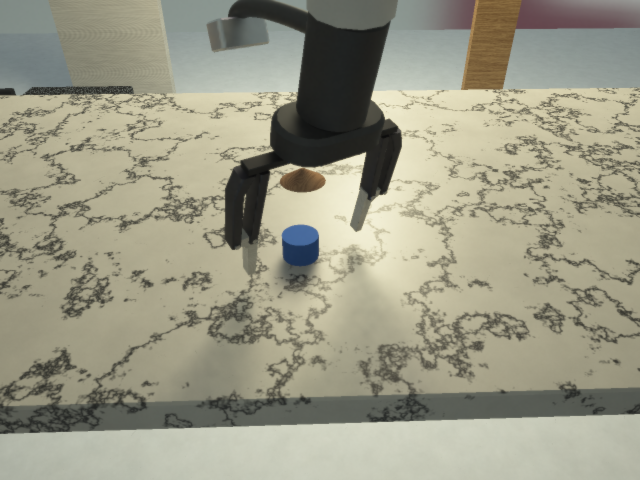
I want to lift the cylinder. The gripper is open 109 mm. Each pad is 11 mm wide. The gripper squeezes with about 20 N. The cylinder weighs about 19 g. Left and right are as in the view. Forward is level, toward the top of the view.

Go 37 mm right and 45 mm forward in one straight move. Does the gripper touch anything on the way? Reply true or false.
true
